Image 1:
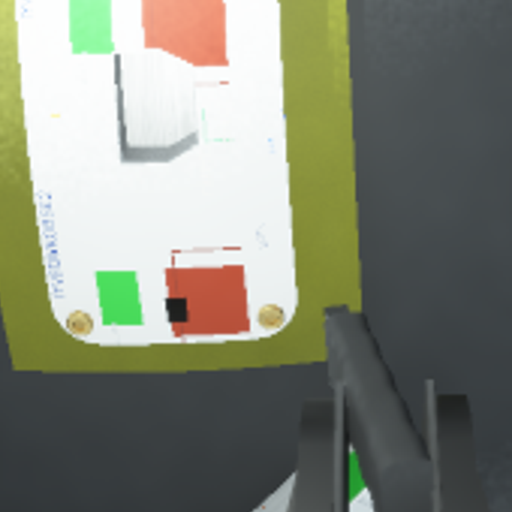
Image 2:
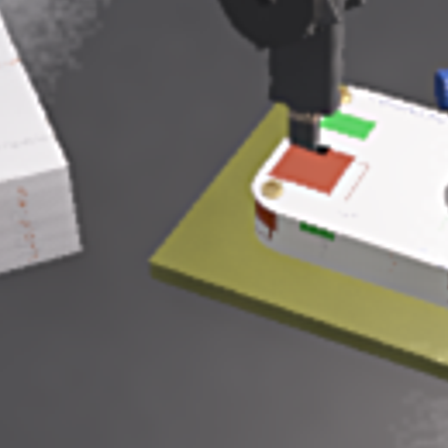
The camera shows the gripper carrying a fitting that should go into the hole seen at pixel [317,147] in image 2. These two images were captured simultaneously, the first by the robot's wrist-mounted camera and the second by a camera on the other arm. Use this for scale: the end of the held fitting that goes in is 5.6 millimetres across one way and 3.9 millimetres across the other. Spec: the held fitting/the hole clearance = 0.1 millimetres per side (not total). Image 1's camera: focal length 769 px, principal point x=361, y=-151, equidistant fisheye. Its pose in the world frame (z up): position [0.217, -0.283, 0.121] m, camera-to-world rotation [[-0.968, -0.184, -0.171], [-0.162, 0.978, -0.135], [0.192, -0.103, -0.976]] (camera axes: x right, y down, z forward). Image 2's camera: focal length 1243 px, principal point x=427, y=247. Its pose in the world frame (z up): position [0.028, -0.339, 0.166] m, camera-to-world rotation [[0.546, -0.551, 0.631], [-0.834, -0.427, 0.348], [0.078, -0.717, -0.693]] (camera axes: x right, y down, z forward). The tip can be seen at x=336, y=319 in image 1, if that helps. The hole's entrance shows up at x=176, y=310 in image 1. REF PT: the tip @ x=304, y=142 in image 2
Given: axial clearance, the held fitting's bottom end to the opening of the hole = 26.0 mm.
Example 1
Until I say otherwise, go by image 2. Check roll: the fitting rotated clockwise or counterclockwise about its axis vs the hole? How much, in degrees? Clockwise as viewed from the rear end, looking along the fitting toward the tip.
Hard to tell from this view: somewhere between 7° clockwise and 21° counterclockwise. I'd look again from closer, or from another side.

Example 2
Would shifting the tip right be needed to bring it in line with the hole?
yes

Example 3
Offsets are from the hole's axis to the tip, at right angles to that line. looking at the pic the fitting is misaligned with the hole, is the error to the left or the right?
to the left

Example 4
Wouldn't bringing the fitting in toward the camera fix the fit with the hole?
No

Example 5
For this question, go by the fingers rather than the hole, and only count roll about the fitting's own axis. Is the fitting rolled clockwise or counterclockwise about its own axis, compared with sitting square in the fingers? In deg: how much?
Unclear from this view: somewhere between 7° clockwise and 21° counterclockwise. I'd look again from closer, or from another side.
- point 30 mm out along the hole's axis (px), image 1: x=172, y=390
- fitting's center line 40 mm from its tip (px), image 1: x=391, y=459
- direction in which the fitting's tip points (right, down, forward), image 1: [-0.20, 0.10, 0.98]
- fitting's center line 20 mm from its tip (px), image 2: x=305, y=63
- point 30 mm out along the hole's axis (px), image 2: x=319, y=42
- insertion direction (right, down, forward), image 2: [-0.08, 0.72, 0.69]
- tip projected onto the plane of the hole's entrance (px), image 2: x=303, y=234
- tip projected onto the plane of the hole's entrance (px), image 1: x=314, y=259
